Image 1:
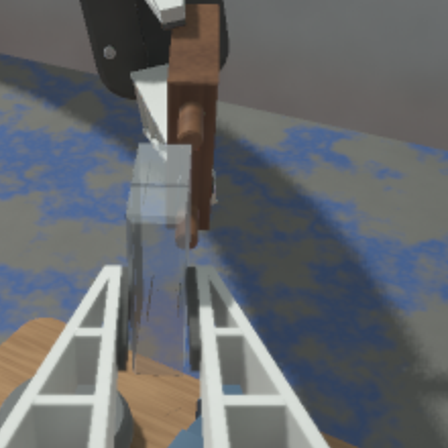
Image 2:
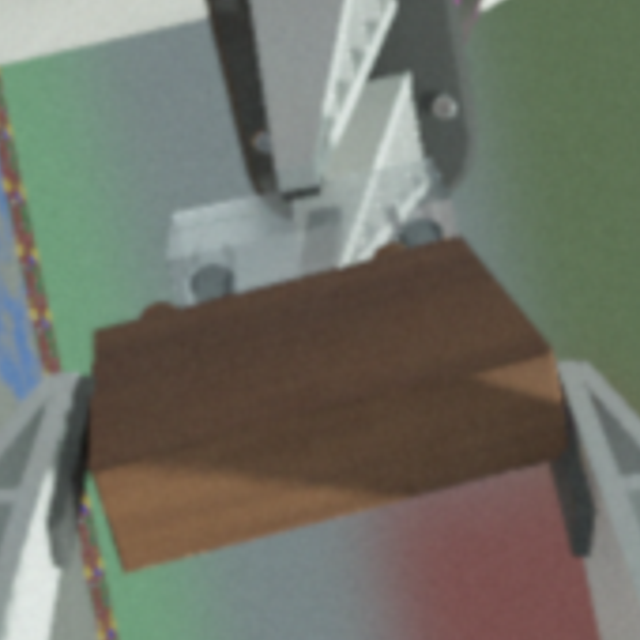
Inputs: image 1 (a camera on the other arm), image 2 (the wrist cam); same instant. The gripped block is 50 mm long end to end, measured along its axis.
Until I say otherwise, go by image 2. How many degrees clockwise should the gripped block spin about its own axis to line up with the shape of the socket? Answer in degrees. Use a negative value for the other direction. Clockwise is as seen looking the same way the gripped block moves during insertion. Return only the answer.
1
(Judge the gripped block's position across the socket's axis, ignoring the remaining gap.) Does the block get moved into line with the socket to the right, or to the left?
right
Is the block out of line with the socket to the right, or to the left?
left
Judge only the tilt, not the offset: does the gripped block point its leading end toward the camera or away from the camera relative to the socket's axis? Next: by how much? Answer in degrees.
Toward, 1 deg
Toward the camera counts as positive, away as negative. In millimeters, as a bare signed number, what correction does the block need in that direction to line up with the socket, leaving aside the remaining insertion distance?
-3.3
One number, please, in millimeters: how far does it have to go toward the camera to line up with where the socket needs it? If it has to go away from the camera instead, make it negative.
-3.3 mm
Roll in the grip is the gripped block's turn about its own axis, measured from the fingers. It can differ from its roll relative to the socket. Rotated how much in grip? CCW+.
+11°
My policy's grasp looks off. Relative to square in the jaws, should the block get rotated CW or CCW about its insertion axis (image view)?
CW
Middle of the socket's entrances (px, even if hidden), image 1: (165, 227)
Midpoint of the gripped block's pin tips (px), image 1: (188, 196)
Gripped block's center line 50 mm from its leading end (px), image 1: (193, 79)
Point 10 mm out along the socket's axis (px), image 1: (169, 199)
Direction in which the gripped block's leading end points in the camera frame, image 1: [-0.06, 0.72, -0.69]
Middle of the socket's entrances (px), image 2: (316, 264)
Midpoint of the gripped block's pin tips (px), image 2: (275, 291)
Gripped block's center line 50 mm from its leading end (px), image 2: (335, 464)
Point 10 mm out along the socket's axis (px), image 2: (319, 287)
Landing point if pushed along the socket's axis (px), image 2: (272, 246)
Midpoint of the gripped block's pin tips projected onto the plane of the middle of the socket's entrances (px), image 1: (183, 248)
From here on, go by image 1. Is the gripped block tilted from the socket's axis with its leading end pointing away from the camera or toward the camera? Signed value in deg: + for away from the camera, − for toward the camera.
5
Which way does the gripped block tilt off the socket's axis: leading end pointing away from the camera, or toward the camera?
Away
